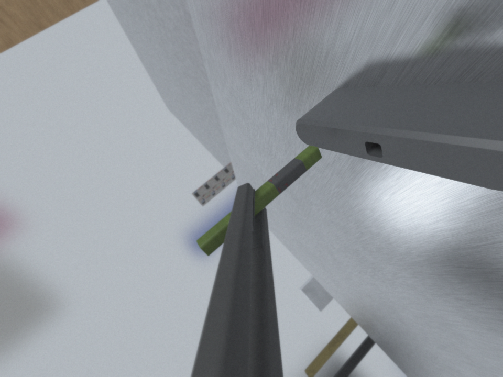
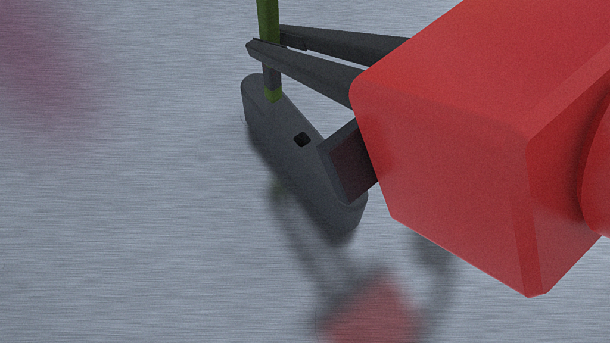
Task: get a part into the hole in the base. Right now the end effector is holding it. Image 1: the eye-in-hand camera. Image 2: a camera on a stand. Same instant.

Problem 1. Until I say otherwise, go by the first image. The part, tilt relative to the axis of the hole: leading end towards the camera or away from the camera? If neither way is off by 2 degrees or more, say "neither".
neither

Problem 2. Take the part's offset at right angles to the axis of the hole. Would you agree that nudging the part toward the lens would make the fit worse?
No
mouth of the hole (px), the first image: (373, 149)
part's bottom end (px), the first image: (315, 151)
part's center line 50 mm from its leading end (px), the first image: (247, 210)
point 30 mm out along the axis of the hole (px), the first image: (330, 190)
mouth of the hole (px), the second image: (302, 139)
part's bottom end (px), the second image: (273, 96)
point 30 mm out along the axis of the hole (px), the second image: (303, 111)
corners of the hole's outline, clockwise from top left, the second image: (292, 138), (303, 130), (312, 140), (300, 148)
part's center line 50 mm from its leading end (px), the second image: (269, 36)
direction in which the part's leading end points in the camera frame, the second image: [-0.02, 0.44, 0.90]
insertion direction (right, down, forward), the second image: [-0.03, 0.43, 0.90]
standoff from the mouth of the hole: 10.3 mm
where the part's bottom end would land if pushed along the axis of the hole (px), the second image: (274, 106)
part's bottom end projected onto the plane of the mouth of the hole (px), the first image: (328, 140)

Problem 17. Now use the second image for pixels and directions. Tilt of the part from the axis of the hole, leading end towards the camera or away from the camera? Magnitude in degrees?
towards, 1 degree

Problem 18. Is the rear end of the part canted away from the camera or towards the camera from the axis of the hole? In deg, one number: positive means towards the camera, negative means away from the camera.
-1

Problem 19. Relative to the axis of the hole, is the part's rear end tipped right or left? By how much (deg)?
left, 1 degree
